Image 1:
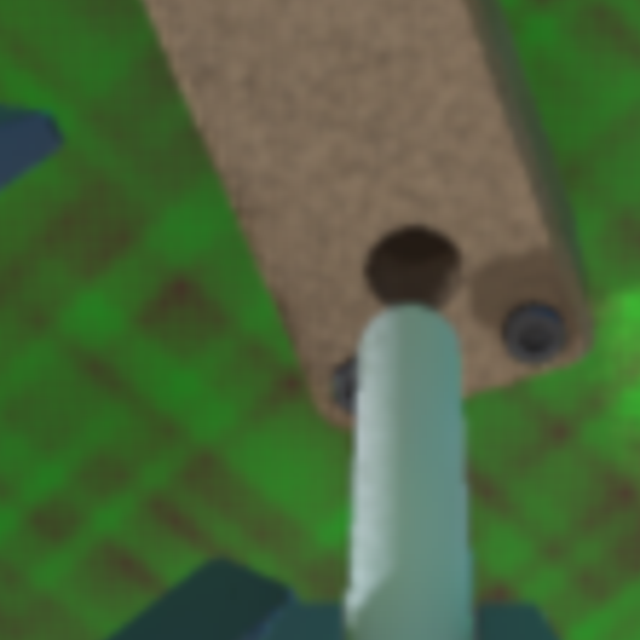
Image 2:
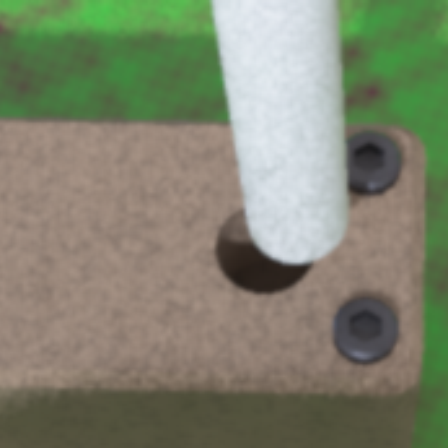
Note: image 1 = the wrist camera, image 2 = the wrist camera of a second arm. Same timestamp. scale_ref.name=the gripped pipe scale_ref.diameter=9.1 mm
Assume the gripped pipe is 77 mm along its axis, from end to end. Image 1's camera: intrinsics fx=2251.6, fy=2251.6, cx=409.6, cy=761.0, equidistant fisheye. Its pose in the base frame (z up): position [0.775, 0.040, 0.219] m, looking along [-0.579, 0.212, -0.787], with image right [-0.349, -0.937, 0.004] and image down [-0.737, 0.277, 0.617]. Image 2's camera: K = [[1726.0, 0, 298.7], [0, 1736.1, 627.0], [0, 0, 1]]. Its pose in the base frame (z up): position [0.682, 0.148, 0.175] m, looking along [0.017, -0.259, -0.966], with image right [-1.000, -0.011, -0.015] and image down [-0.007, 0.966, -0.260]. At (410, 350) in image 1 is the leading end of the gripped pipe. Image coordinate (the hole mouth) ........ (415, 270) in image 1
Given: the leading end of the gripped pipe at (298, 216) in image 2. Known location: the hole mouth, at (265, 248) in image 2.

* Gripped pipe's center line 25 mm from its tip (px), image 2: (280, 52)
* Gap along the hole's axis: 9.4 mm
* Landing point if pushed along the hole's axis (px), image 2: (299, 265)
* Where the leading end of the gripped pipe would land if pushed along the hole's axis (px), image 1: (409, 305)
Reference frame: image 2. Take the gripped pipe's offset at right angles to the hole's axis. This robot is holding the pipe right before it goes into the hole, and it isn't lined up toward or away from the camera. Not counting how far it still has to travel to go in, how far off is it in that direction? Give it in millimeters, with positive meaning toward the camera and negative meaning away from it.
+1.9 mm
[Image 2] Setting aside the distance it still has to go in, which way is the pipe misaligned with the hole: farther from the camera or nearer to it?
Nearer
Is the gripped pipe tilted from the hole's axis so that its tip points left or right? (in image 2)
Right
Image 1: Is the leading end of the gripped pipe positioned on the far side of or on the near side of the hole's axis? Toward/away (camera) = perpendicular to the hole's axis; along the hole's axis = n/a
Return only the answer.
Far side
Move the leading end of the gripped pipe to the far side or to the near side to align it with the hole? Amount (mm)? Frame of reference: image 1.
Near side, 3.7 mm
